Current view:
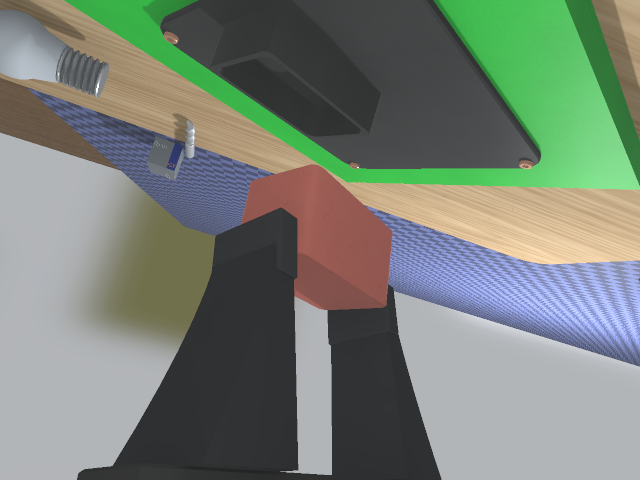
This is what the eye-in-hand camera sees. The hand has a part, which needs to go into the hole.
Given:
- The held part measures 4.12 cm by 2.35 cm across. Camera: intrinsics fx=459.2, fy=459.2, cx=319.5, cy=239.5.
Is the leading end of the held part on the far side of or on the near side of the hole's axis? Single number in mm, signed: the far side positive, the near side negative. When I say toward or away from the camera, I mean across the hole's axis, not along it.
-6

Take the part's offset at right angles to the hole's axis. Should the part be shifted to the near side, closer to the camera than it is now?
No

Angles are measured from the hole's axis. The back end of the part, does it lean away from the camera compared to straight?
No

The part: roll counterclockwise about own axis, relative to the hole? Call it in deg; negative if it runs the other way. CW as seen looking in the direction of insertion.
-4

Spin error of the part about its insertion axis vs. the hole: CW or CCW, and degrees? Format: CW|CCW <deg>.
CW 4

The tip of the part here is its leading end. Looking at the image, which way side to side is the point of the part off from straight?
Left

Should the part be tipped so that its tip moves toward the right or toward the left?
Its tip should move toward the right.

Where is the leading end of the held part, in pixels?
(325, 208)

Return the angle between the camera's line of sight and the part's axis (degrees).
63°

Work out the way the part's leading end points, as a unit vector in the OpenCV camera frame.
[0.14, -0.91, 0.40]

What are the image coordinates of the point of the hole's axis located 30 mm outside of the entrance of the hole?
(263, 195)

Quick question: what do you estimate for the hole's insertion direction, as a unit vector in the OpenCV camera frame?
[0.28, -0.95, 0.14]

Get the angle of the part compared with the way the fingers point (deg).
12°

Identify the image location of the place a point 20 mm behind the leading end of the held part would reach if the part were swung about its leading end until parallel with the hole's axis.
(305, 276)

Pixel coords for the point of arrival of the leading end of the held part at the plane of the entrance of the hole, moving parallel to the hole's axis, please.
(354, 114)
